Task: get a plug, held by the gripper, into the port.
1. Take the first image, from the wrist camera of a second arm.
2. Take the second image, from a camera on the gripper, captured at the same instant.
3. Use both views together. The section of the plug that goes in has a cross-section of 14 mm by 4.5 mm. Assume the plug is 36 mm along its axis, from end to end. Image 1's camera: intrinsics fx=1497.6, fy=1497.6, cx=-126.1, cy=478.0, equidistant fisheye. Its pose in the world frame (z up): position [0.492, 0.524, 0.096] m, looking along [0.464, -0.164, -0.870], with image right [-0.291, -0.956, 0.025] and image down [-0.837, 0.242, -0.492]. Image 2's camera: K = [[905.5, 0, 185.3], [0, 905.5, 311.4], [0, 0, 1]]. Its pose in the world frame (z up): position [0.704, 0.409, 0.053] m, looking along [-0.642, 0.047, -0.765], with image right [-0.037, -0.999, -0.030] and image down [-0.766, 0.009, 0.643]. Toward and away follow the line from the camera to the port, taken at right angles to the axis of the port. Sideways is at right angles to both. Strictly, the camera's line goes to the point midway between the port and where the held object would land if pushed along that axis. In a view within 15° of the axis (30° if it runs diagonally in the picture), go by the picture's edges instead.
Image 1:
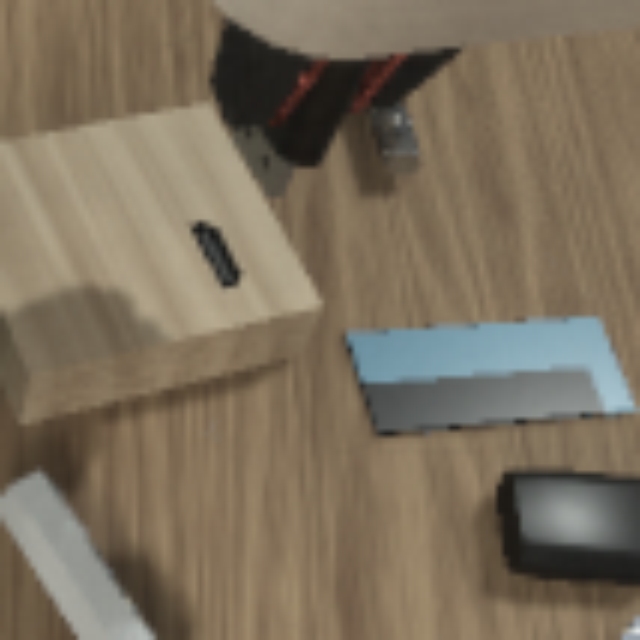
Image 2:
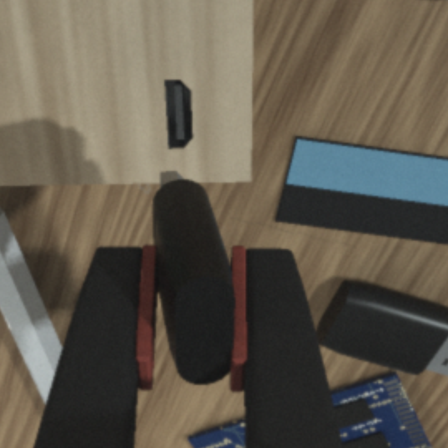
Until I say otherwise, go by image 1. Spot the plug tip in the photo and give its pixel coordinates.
[260, 167]

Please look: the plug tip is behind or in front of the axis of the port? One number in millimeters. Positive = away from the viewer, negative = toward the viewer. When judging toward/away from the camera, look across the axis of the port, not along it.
-3

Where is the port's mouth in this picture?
[217, 253]

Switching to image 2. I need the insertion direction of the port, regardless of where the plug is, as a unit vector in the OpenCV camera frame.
[0.03, -0.64, 0.77]

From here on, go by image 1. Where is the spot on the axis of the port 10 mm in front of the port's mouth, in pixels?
[230, 216]

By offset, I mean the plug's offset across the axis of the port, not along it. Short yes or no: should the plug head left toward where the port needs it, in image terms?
Yes

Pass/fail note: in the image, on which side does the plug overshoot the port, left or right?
Right

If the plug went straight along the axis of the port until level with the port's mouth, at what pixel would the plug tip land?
[225, 269]

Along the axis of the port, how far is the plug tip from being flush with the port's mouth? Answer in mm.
26 mm

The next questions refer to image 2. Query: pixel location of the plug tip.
[173, 207]

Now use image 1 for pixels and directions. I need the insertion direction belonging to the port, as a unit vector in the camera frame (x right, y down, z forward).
[-0.03, 0.49, 0.87]

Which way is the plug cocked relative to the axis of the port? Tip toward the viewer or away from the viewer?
Toward

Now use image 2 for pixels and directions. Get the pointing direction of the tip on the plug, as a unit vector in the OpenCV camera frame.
[-0.13, -0.57, 0.81]

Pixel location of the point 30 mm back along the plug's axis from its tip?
[199, 308]

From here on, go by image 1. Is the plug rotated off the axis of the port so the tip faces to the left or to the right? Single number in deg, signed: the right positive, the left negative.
-4

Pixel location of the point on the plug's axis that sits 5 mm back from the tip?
[271, 144]

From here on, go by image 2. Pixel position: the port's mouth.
[179, 115]

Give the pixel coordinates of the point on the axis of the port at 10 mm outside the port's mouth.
[177, 141]

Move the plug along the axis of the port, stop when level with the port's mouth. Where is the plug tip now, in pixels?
[179, 131]
